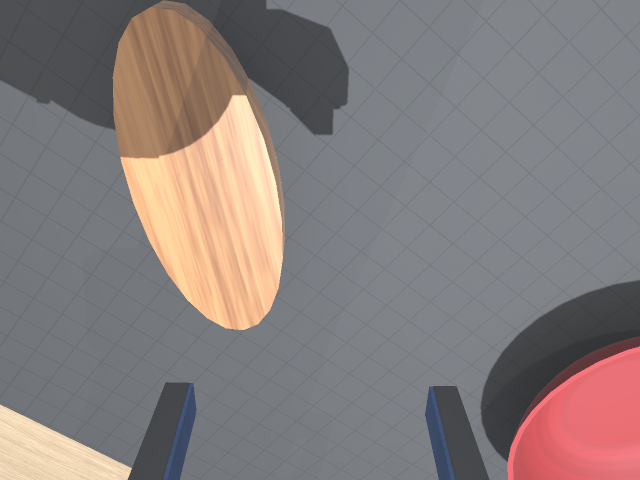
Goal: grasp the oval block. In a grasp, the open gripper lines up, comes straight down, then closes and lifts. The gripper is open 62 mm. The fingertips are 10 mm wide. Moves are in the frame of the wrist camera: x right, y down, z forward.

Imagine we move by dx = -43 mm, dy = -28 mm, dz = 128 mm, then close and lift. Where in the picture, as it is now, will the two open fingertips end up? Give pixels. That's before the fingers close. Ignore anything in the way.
(165, 269) and (291, 271)

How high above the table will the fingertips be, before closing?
9 mm

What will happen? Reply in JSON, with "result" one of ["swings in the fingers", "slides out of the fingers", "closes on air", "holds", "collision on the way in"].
{"result": "holds"}
